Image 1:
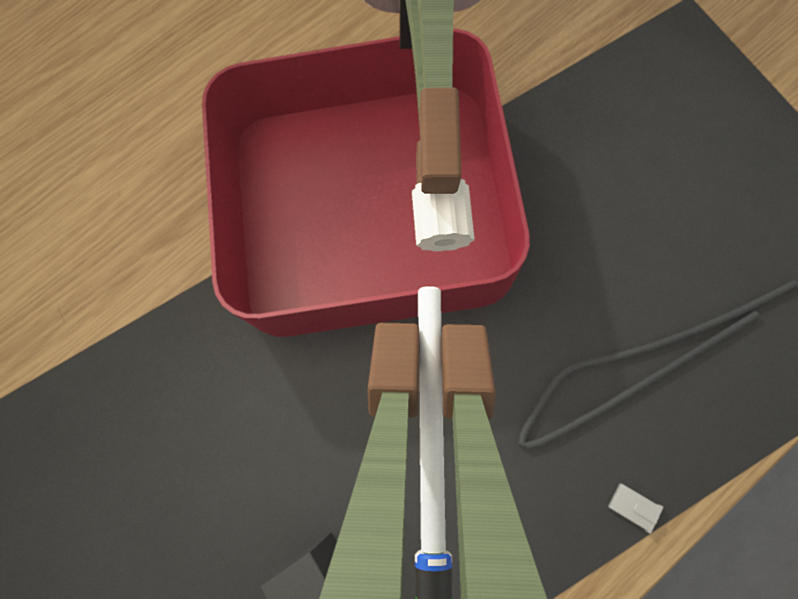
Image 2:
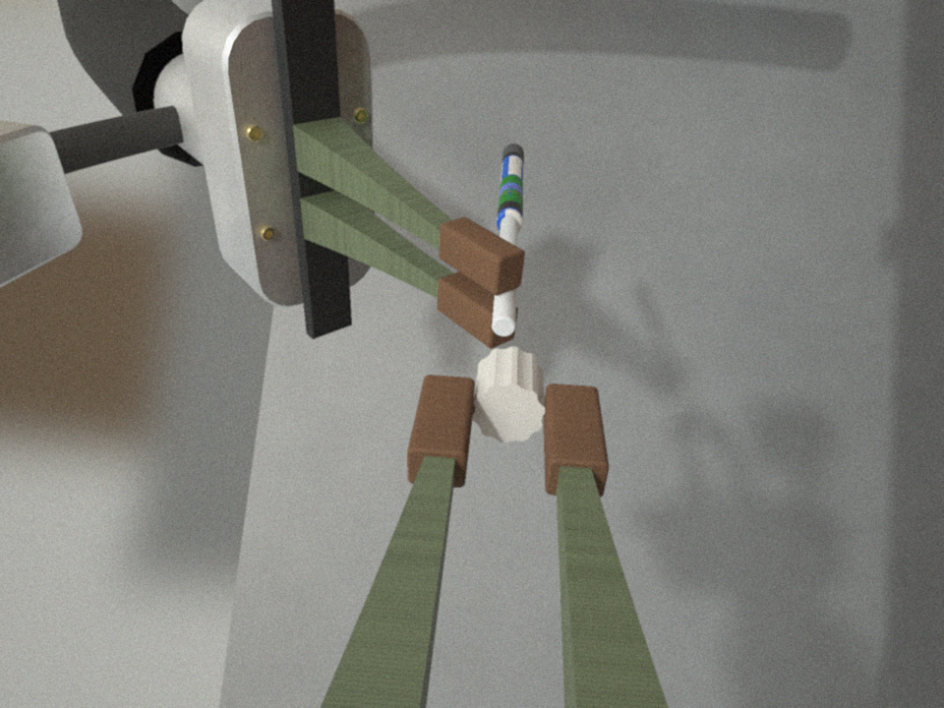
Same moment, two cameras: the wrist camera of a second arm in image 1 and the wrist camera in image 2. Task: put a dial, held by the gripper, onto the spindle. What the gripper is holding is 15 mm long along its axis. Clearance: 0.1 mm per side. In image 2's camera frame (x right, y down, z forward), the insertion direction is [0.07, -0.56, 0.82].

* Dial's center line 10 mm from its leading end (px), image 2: (509, 400)
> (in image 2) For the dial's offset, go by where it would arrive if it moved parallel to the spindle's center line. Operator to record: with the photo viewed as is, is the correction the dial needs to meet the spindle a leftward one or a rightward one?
Leftward
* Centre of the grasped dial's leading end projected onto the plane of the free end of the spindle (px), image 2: (511, 343)
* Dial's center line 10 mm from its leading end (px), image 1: (441, 206)
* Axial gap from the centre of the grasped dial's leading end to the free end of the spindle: 12.9 mm
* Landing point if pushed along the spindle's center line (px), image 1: (446, 291)
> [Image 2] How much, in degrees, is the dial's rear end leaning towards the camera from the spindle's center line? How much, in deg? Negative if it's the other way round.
4
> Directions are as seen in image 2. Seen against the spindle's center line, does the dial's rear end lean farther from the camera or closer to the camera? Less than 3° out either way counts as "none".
Closer
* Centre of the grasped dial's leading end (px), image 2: (509, 375)
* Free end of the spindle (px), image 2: (503, 327)
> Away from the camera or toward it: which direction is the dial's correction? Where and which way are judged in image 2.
Toward the camera.
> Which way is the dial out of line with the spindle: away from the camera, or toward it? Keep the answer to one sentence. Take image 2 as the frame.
It is out of line away from the camera.
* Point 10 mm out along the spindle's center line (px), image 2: (502, 351)
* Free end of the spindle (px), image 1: (429, 289)
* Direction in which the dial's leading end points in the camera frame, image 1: [0.07, 0.97, -0.21]
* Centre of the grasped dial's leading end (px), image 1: (445, 242)
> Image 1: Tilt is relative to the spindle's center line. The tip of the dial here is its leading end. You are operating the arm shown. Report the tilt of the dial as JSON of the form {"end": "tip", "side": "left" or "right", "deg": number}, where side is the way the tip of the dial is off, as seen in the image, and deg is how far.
{"end": "tip", "side": "right", "deg": 4}
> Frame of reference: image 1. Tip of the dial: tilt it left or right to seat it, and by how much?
Left by 4°
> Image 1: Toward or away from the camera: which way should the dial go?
Toward the camera
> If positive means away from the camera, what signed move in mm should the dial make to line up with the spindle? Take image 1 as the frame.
-2.3 mm
